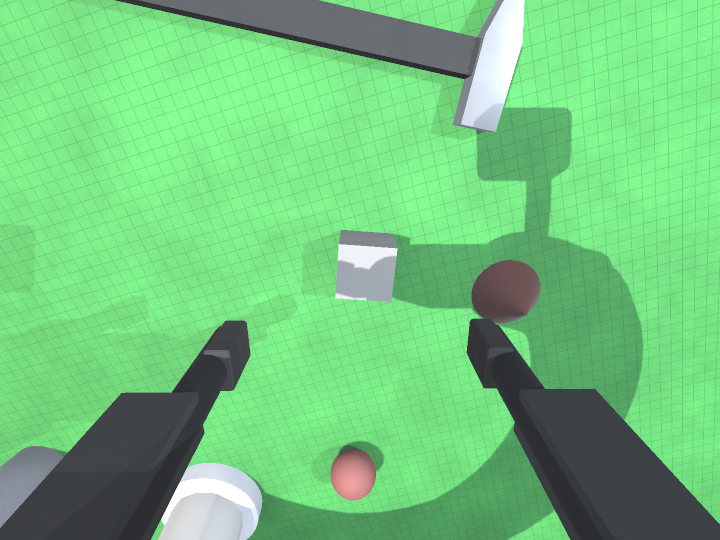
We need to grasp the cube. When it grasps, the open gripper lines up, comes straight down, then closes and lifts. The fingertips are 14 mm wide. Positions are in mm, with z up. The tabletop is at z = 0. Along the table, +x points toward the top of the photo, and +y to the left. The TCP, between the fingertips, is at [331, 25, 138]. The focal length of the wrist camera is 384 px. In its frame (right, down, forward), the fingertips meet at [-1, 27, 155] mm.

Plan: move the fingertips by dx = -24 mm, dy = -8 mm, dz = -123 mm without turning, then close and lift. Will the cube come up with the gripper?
Yes.
